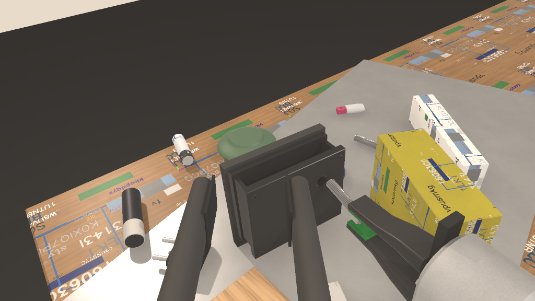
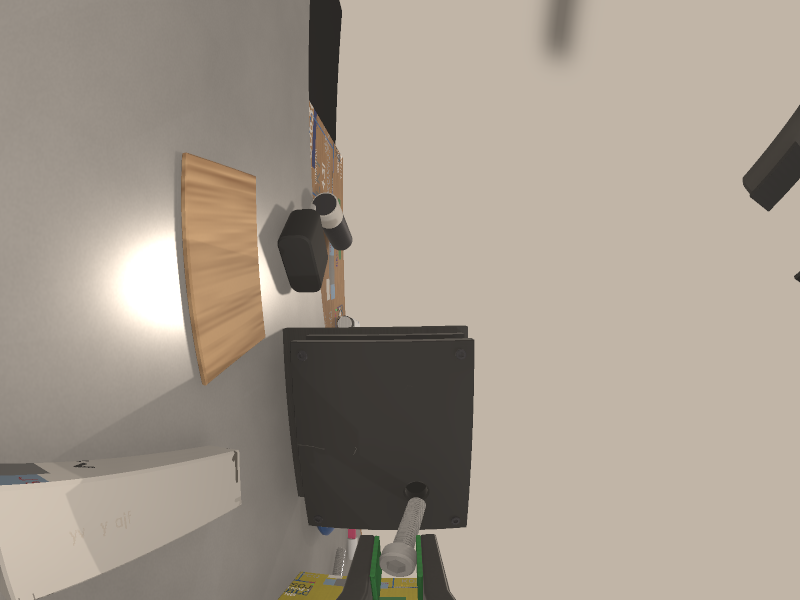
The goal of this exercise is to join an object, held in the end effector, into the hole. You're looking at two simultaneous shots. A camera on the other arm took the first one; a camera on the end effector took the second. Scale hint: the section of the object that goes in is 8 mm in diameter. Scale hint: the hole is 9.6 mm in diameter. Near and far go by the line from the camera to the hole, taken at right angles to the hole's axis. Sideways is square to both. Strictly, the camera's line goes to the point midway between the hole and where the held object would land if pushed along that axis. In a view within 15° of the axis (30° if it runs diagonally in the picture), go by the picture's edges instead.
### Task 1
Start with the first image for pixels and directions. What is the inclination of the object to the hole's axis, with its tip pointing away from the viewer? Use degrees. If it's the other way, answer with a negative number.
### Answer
-10
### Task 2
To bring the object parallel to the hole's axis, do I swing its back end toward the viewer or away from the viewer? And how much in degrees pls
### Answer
toward, 10 degrees
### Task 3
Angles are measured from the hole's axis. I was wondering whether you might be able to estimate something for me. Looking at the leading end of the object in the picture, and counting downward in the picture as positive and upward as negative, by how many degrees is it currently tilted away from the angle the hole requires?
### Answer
-6°
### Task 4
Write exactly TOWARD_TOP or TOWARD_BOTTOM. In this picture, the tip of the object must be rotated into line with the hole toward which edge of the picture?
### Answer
TOWARD_BOTTOM
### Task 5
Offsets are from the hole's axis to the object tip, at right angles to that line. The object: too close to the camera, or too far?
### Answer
Too far
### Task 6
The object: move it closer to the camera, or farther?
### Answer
Closer
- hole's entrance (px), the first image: [322, 181]
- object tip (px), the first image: [329, 182]
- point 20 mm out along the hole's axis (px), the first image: [338, 196]
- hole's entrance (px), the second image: [416, 491]
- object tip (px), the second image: [416, 504]
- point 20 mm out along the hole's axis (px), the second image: [417, 518]
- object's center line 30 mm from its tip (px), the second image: [402, 548]
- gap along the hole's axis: 3.9 mm
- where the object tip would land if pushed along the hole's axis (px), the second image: [416, 499]
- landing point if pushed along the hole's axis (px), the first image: [326, 179]
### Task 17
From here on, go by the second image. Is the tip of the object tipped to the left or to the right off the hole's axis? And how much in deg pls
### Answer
right, 12 degrees
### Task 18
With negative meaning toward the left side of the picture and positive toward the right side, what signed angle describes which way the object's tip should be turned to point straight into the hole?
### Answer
-12°
